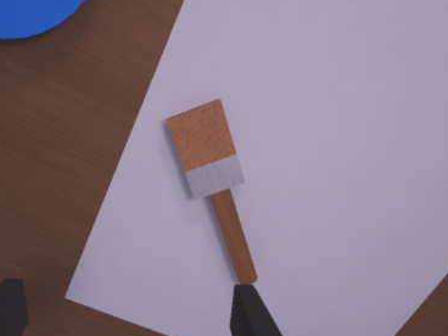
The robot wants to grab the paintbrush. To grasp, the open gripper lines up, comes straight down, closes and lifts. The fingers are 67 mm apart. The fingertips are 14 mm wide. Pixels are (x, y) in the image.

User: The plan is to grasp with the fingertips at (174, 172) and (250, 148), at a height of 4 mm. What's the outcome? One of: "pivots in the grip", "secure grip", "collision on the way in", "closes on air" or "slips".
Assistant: secure grip
